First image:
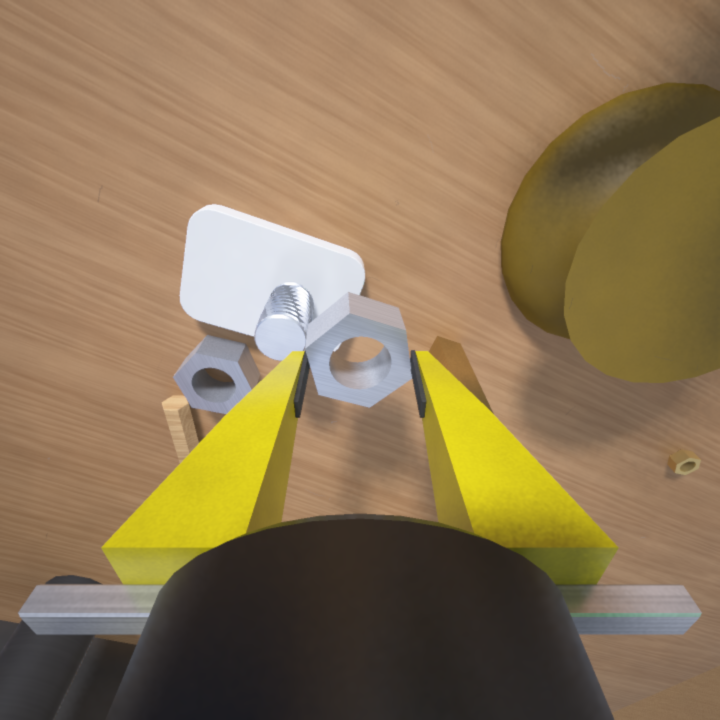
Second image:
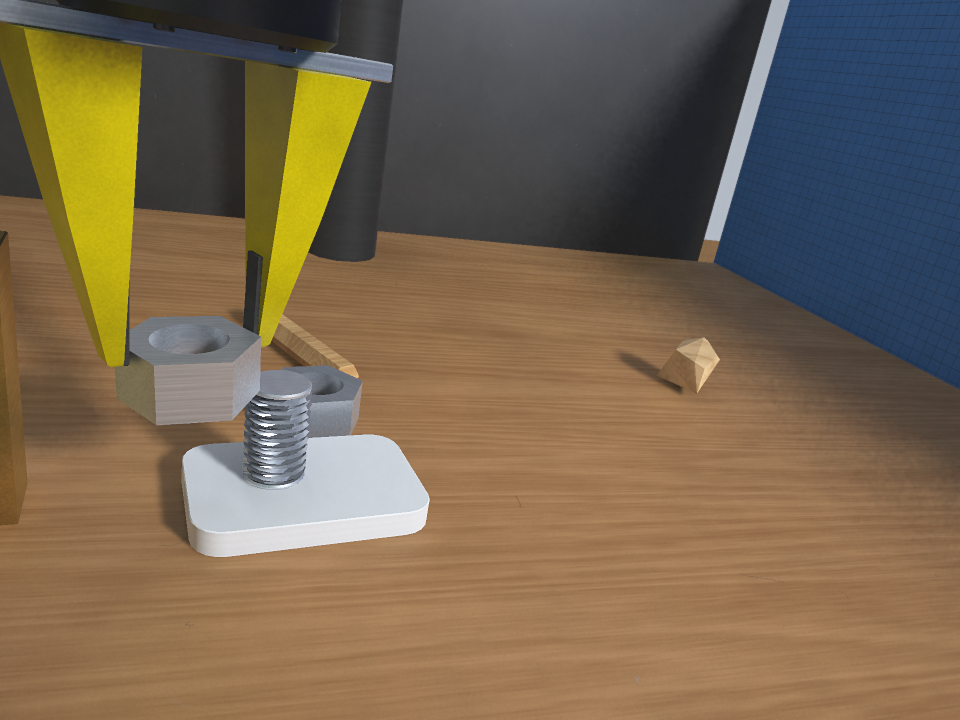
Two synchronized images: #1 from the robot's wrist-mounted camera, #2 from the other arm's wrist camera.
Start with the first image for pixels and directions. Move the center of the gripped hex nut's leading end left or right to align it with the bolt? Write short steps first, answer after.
Leading end at (357, 338), bolt at (280, 339)
Gap along the axis ≈ 2.2 mm
Pushed straight on, it lands at (357, 336)
Its miss has a component of 76.0 px right
Scale that way ≈ 2.3 px/mm
Offset = 76.0 / 2.3 = 33.0 mm
Final answer: left
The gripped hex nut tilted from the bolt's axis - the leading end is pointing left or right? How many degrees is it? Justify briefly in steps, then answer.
Leading end at (357, 338)
20 mm back along its center line: (360, 363)
If it were straight, that would be at (358, 363)
The difference has a component of 1.7 px right
At about 2.55 px/mm, that's 1.7 / 2.55 = 0.7 mm
Its tail end leans asin(0.7 / 20) = 2° that way, so its leading end points left
Final answer: left, 2°
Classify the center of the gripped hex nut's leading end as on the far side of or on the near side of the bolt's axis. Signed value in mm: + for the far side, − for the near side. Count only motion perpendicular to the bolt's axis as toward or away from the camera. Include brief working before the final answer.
The first image: leading end at (357, 338), bolt at (280, 339)
The second image: leading end at (191, 395), bolt at (280, 382)
Let g be the gap along the axis, d the offset away from the first image's camera, and s the offset to the right in the first image
s ≈ 33.1 mm
In the first image it looks -10.3 mm out along the axis: 0.51 g + 0.84 d - 0.16 s = -10.3
In the second image it looks -6.0 mm out along the axis: 0.9 g + 0.4 d - 0.15 s = -6.0
Solving: g = 2.1 mm, d = -7.2 mm
Final answer: -7.2
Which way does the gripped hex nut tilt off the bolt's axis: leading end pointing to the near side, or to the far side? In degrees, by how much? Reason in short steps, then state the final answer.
Leading end at (357, 338)
20 mm back along its center line: (360, 363)
If it were straight, that would be at (358, 363)
The difference has a component of 0.4 px to the near side
At about 2.17 px/mm, that's 0.4 / 2.17 = 0.2 mm
Its tail end leans asin(0.2 / 20) = 1° that way, so its leading end points to the far side
Final answer: far side, 1°
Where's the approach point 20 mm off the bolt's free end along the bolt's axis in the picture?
(272, 364)
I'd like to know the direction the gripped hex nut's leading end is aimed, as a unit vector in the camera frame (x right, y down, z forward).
[-0.05, -0.53, 0.85]
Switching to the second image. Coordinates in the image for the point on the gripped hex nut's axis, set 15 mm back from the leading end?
(190, 353)
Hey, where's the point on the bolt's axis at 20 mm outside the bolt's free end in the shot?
(283, 331)
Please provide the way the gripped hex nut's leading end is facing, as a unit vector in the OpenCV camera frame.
[-0.13, 0.91, 0.40]
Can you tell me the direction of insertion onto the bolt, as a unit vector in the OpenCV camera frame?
[-0.16, 0.91, 0.37]
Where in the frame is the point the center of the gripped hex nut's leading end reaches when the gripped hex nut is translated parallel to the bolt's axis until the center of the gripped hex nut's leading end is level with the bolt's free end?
(190, 401)
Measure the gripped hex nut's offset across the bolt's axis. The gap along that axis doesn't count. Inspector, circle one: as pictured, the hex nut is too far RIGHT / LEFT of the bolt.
Left
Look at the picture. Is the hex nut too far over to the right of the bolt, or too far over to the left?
left
